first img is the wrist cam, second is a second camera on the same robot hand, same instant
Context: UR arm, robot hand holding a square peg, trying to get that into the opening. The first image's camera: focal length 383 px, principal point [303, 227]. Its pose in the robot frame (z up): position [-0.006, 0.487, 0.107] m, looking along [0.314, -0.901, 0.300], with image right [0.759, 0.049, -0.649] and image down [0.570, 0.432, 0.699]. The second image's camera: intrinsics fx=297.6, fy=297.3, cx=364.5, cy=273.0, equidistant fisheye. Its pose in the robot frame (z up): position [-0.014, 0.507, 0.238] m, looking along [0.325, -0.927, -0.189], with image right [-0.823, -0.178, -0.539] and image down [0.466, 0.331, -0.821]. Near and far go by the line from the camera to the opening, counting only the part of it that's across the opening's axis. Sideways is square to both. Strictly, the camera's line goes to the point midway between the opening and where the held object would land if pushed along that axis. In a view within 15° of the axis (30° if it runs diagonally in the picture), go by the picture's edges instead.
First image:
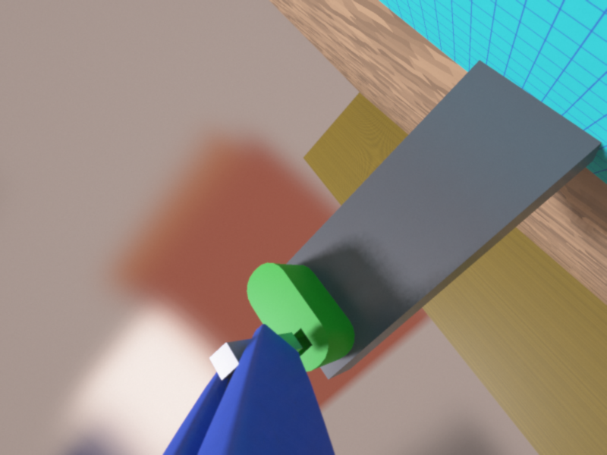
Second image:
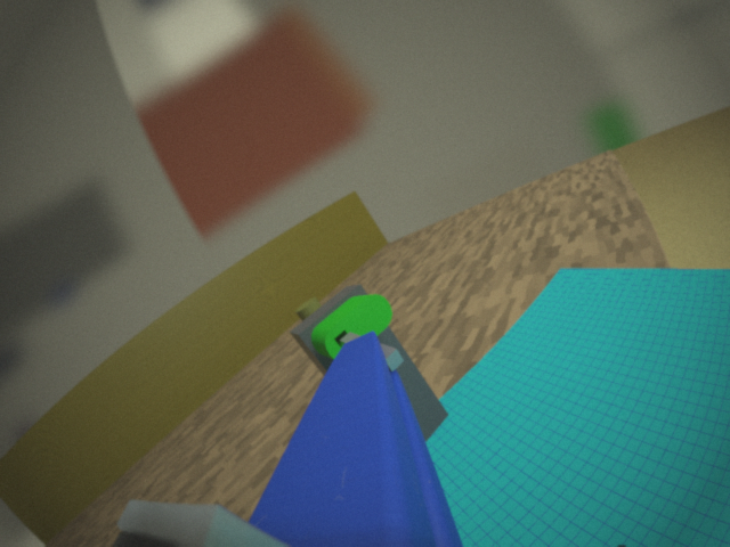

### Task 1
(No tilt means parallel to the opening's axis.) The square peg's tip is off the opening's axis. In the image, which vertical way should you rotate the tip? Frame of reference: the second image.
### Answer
Down

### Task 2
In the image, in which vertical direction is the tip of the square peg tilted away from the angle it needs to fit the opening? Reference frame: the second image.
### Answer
Up

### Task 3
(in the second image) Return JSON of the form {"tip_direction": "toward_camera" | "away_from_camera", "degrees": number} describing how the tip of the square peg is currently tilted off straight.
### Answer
{"tip_direction": "toward_camera", "degrees": 4}

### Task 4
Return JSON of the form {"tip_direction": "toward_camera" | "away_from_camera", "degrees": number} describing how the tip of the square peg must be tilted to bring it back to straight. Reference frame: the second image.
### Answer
{"tip_direction": "away_from_camera", "degrees": 4}
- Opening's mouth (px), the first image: [299, 342]
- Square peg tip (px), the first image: [290, 345]
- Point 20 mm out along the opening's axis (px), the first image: [269, 350]
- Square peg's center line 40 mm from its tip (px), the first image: [226, 360]
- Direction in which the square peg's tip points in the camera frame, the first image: [0.42, 0.17, 0.89]
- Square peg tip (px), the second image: [348, 341]
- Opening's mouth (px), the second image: [343, 339]
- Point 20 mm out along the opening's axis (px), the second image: [360, 343]
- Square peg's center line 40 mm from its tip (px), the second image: [392, 359]
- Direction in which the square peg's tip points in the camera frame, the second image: [-0.51, -0.01, 0.86]
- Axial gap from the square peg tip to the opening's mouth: 7 mm
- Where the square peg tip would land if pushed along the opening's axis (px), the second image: [343, 339]
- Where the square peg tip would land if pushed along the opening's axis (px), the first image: [299, 343]
